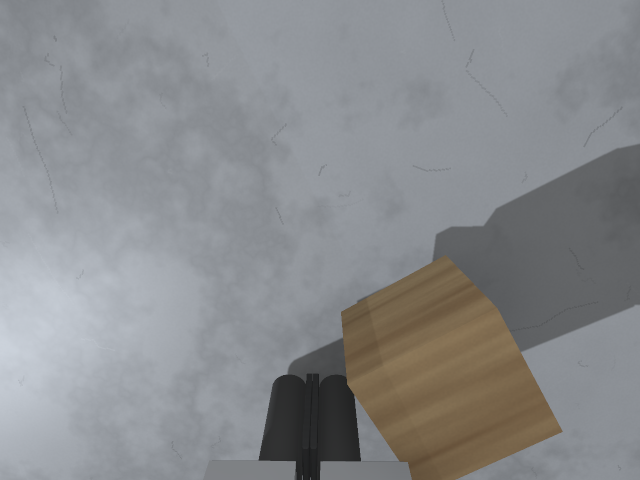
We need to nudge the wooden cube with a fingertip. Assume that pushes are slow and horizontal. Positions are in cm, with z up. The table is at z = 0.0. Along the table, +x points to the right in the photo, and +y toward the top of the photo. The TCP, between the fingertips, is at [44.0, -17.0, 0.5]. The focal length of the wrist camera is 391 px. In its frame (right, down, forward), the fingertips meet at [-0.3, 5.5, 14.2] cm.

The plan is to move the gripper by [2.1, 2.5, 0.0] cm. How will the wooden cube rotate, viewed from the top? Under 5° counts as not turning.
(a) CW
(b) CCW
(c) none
a
